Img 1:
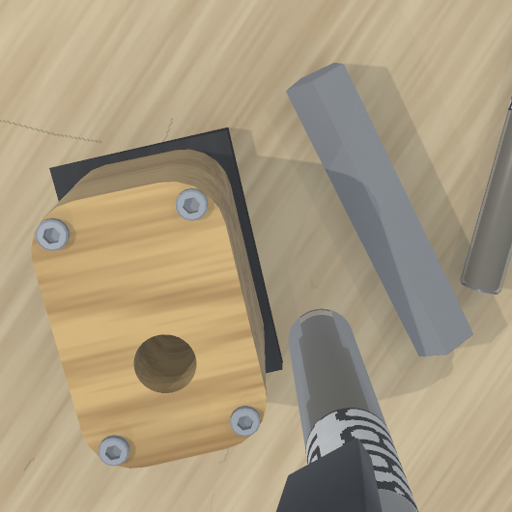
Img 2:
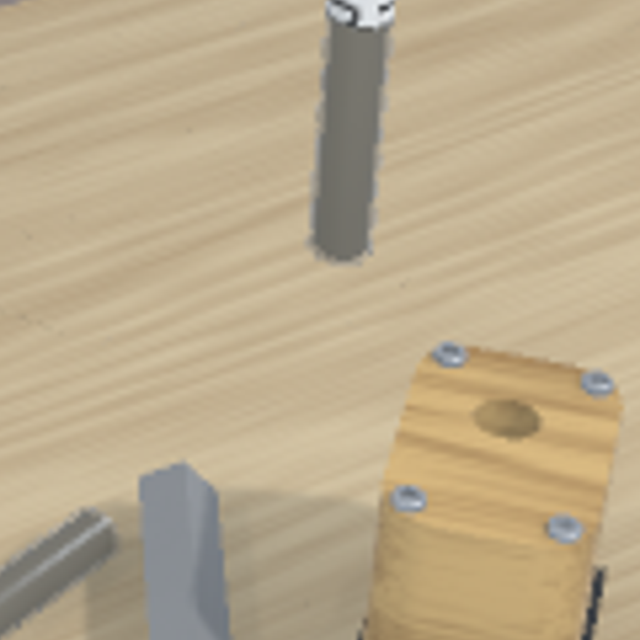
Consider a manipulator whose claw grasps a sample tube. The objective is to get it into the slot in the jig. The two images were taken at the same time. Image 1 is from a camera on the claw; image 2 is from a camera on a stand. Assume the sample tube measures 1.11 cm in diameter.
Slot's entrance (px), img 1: [165, 364]
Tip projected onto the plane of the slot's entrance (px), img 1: [310, 285]
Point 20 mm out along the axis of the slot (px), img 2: [521, 327]
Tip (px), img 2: [339, 251]
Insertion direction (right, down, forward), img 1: [-0.10, -0.24, 0.97]
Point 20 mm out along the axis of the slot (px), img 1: [156, 399]
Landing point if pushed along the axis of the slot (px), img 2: [321, 413]
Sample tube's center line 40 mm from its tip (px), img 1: [343, 428]
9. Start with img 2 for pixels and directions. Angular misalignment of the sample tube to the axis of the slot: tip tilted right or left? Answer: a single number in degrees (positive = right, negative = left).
+1
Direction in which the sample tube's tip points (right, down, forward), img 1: [-0.12, -0.24, 0.96]
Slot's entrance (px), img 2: [507, 418]
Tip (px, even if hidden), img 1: [320, 338]
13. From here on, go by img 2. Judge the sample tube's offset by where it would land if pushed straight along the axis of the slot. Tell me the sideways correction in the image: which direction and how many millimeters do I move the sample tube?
Right, 33 mm
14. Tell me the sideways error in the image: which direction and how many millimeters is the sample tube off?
Left, 33 mm
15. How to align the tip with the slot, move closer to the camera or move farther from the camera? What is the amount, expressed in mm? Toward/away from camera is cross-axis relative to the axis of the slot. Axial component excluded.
Farther, 7 mm
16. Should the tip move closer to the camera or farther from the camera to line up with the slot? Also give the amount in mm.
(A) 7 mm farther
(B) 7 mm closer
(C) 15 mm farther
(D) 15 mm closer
A
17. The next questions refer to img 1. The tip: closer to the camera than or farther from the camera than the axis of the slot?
Closer
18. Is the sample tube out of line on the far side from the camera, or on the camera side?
On the camera side, 18 mm.
